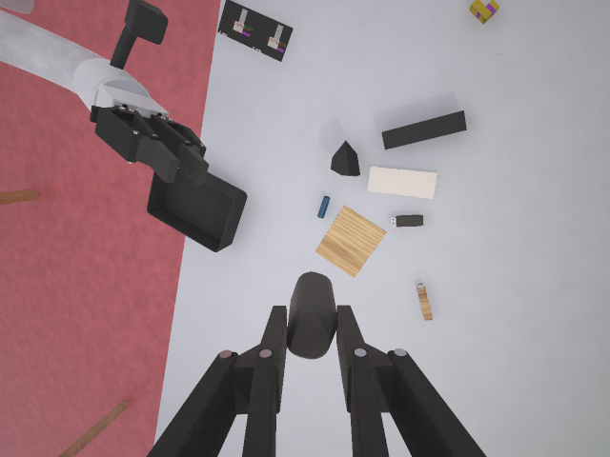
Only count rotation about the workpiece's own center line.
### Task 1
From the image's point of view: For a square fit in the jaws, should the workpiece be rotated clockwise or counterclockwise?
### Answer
Counterclockwise
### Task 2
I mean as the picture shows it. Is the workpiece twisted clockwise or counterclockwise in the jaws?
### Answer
Clockwise
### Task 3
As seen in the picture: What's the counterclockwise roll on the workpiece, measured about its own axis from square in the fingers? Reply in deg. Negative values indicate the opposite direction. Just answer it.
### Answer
-19
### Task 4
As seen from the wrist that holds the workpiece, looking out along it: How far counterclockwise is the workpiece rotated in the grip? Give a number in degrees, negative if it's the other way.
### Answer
-19
